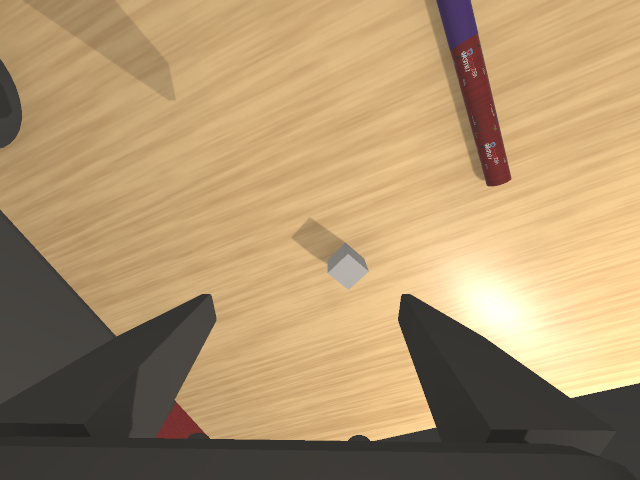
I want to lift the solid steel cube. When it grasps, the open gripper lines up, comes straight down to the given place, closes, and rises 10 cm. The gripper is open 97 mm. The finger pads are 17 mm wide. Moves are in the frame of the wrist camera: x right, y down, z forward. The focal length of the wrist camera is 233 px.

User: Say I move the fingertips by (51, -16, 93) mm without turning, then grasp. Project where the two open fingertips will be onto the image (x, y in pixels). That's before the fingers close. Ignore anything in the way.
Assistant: (314, 260) and (420, 260)

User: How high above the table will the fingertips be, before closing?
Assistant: 5 mm

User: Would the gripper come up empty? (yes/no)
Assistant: no
